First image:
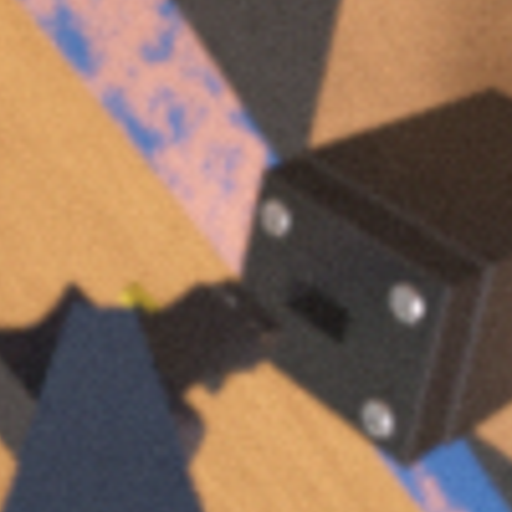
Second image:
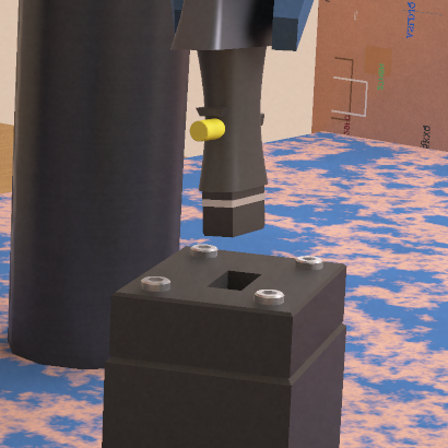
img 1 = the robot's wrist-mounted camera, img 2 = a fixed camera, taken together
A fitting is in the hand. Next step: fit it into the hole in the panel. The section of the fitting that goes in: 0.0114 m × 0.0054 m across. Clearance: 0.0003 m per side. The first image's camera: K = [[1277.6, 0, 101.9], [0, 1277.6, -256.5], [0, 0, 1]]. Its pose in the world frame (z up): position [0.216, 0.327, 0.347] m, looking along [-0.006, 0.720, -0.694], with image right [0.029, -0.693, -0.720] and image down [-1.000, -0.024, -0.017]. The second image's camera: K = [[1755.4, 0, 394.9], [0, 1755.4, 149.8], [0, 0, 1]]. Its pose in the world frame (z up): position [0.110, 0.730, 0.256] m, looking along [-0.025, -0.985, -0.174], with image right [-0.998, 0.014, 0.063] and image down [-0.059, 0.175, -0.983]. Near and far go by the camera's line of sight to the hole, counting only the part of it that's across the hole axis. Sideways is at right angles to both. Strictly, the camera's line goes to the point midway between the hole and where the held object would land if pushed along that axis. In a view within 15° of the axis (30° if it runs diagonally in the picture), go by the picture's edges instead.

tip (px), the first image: (251, 314)
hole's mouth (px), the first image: (316, 308)
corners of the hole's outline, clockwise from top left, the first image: (290, 271), (351, 312), (342, 347), (283, 304)
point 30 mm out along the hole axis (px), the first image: (187, 370)
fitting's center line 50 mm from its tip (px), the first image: (23, 416)
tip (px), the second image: (234, 232)
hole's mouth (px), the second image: (234, 280)
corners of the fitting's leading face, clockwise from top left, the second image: (204, 235), (235, 227), (263, 228), (232, 237)
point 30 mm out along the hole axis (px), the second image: (243, 102)
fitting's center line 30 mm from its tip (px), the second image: (232, 47)
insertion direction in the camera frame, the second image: [-0.06, 0.98, 0.17]
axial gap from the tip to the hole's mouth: 9.4 mm
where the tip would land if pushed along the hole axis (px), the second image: (231, 288)
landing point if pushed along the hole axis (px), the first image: (289, 296)

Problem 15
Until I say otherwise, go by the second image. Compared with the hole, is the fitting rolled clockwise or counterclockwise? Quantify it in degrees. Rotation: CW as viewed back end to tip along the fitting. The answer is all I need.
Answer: clockwise, 11°

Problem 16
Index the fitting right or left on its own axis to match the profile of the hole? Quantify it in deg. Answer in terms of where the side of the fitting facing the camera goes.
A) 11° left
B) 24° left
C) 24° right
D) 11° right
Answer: D

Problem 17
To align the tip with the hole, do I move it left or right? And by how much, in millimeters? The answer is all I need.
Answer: right, 0.4 mm

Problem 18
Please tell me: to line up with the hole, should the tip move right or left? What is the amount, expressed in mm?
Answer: right, 0.4 mm

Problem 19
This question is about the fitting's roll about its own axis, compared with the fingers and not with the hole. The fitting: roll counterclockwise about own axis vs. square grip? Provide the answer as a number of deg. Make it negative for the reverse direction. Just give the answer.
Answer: -25

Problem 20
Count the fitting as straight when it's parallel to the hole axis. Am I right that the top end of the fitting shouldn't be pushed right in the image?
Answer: No

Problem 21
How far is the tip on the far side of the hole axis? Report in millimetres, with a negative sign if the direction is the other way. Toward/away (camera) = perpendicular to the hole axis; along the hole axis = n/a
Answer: -5.3

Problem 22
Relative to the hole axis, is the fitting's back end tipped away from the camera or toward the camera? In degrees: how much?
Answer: away, 5°

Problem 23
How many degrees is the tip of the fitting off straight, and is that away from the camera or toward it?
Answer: 5°, toward the camera
